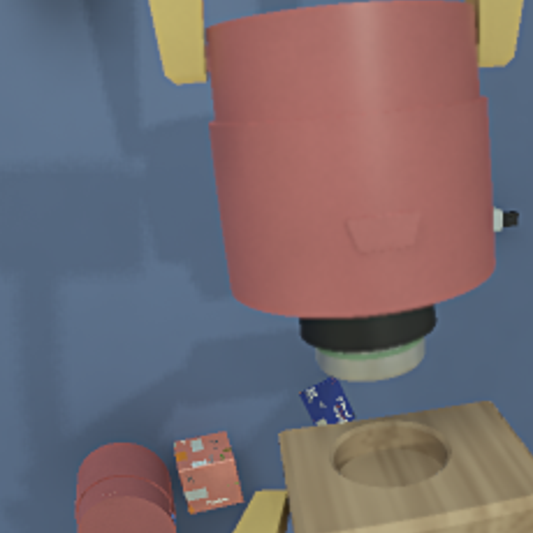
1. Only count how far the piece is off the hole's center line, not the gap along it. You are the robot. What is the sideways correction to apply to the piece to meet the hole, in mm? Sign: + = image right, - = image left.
+2.9 mm
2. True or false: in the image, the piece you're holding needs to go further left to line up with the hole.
False
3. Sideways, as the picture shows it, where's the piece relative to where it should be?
Too far left
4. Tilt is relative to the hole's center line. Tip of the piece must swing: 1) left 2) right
1
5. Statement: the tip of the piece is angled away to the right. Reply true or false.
true
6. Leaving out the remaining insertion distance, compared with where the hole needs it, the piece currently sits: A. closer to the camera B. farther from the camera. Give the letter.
A
